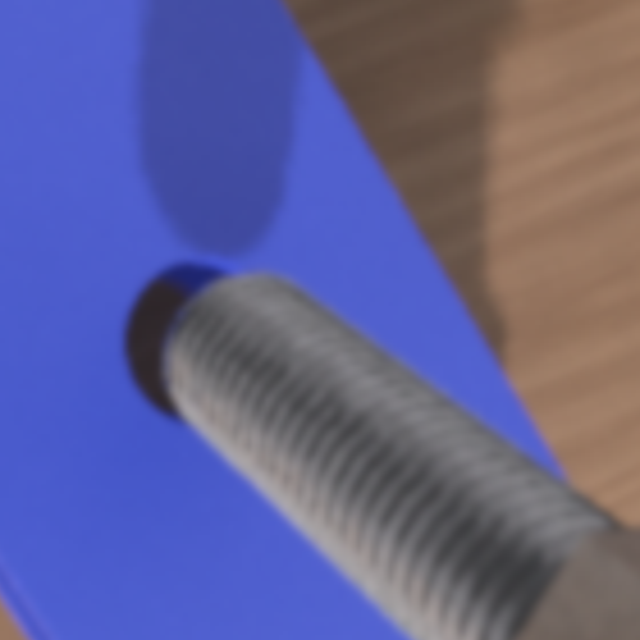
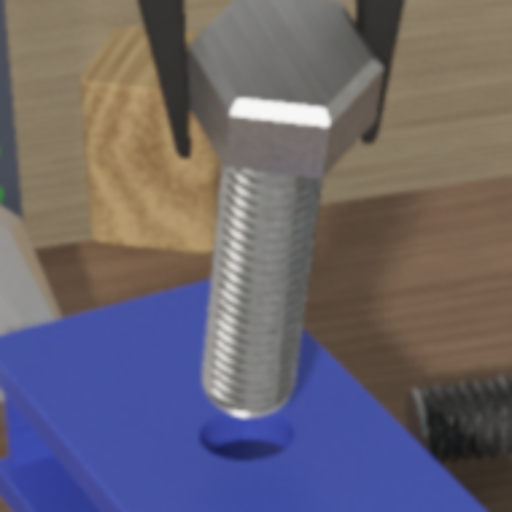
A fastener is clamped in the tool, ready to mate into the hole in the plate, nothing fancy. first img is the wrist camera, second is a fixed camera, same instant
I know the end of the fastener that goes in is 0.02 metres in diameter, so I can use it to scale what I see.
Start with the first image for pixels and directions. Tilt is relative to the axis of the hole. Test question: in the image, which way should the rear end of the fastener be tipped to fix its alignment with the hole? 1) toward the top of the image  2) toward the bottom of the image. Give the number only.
1
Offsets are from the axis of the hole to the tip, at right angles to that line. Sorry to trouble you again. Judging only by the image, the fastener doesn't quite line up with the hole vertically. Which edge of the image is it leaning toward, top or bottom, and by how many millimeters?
Bottom, 1.3 mm
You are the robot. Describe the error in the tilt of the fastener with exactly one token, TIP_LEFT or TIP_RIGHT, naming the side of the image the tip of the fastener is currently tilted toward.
TIP_LEFT
